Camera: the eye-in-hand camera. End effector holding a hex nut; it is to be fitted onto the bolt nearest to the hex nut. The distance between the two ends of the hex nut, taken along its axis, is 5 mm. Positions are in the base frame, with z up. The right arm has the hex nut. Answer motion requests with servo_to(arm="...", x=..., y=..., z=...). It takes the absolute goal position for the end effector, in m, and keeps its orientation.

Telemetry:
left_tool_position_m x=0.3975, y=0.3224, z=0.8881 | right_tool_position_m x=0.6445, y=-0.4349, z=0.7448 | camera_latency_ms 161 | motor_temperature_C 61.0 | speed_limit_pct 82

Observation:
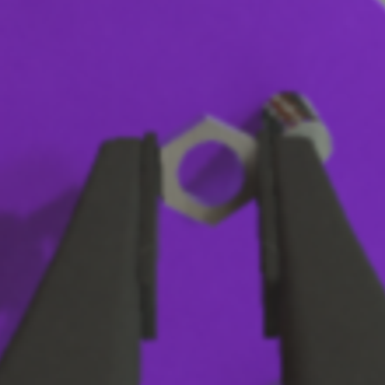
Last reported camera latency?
161 ms

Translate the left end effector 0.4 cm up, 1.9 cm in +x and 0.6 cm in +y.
servo_to(arm="left", x=0.4165, y=0.3284, z=0.8921)
